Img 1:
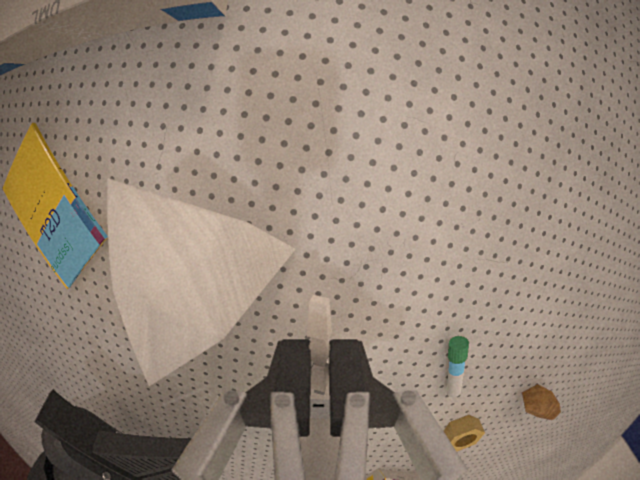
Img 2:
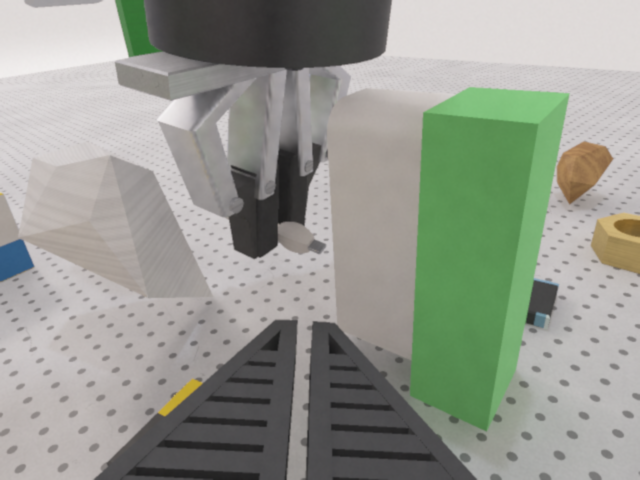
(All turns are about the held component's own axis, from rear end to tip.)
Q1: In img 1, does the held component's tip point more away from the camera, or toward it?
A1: away

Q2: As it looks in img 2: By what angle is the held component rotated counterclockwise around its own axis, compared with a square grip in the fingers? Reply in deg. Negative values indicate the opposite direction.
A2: +18
